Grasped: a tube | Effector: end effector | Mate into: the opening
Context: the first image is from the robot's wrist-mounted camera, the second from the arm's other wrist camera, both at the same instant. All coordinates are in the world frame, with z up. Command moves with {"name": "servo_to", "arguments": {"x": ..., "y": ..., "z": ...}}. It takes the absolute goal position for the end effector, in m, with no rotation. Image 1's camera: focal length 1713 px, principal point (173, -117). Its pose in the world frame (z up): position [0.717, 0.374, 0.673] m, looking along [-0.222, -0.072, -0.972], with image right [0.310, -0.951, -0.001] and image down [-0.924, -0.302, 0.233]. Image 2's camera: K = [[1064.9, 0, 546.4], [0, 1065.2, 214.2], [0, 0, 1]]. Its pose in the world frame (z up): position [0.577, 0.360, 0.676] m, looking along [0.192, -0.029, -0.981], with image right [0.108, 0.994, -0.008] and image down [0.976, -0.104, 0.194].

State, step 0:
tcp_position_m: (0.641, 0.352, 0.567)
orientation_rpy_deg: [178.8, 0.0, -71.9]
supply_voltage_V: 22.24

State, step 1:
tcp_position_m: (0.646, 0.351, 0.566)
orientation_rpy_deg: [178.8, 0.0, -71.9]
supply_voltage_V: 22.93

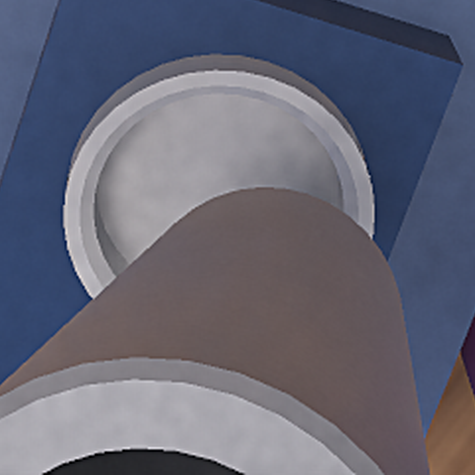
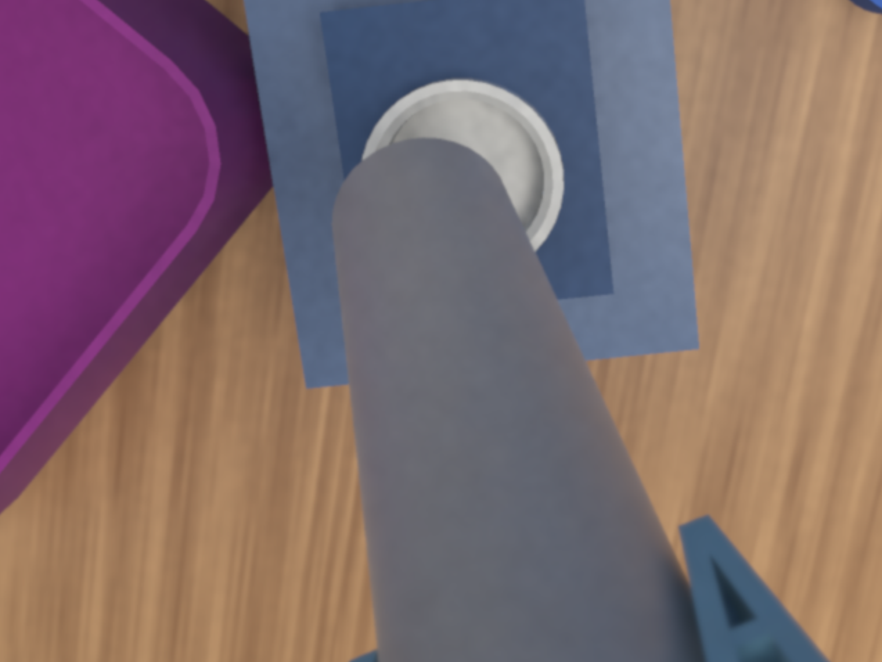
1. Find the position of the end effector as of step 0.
(0.641, 0.352, 0.567)
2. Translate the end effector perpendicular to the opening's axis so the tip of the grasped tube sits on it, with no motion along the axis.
{"name": "servo_to", "arguments": {"x": 0.644, "y": 0.356, "z": 0.566}}
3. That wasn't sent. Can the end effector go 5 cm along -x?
{"name": "servo_to", "arguments": {"x": 0.596, "y": 0.351, "z": 0.566}}
